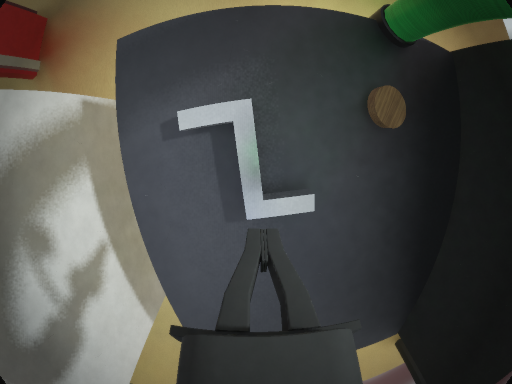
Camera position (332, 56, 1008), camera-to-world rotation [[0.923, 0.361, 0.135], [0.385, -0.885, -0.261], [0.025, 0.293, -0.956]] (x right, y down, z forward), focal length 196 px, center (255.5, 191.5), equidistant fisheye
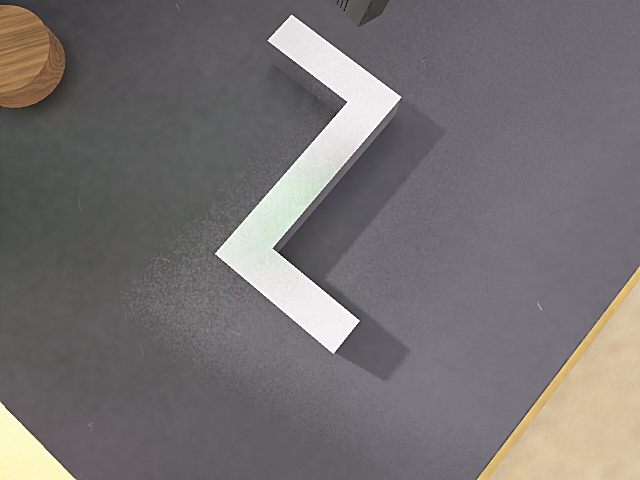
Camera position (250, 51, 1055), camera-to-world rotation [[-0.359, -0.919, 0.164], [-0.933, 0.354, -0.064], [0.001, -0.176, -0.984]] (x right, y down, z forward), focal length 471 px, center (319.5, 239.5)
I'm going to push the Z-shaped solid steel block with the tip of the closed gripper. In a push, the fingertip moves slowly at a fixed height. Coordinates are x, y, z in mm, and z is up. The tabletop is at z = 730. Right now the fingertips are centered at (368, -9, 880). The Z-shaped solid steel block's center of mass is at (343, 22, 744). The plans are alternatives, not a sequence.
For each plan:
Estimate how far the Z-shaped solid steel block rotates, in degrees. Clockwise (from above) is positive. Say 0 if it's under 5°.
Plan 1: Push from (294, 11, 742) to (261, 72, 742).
10
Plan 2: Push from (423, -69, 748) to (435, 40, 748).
-27
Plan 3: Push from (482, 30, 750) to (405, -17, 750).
19
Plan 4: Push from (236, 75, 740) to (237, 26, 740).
-17
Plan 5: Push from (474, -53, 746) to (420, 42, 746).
-21
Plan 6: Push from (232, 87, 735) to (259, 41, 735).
-10
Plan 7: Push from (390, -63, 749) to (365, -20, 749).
0
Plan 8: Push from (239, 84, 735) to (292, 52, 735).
0
